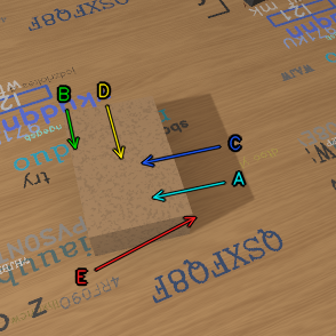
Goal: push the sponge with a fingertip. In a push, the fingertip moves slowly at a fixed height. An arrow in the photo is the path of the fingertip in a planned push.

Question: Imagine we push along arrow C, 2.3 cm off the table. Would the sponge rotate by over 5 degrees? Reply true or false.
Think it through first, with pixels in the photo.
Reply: The push goes from (219, 146) to (143, 162).
In the photo, it goes mostly left.
The center of mass is at (125, 172). Projected to the push's height, it's at (124, 166).
The push's line passes through the center of mass.
Pushing left, through the center of mass, slides it with almost no turn.
Answer: false
